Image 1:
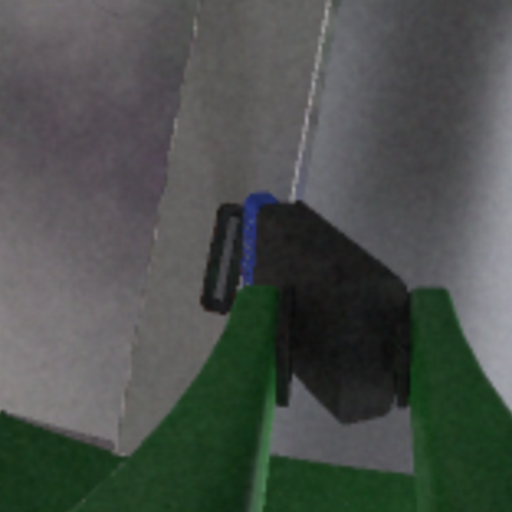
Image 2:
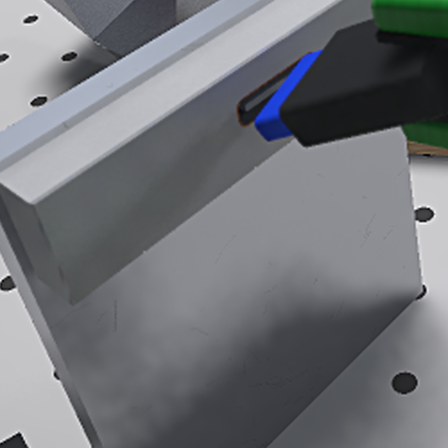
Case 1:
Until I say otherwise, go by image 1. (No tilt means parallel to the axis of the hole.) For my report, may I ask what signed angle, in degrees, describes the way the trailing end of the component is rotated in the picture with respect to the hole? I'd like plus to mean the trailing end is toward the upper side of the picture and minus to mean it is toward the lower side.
-14°

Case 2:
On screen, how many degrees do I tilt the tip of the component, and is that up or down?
14°, down

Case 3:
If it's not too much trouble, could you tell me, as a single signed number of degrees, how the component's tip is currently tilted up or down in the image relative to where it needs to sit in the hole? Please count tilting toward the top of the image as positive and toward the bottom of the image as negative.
+14°

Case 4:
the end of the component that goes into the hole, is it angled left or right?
left

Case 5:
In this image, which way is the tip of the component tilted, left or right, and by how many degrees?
Left, 26 degrees

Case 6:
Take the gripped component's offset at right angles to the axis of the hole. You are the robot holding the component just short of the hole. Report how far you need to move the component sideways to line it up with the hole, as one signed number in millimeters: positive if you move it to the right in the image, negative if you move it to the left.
-6.3 mm

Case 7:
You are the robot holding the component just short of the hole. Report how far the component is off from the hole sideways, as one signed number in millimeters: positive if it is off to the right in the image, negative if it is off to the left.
+6.3 mm

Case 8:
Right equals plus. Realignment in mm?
-6.3 mm

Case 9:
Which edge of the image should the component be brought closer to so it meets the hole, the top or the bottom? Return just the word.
bottom

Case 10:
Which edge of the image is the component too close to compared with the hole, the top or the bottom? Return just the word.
top

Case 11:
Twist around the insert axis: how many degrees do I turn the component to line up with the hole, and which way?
10°, clockwise

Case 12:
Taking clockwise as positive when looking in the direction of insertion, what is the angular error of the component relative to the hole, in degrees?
-10°

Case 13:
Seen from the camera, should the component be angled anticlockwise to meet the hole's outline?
No
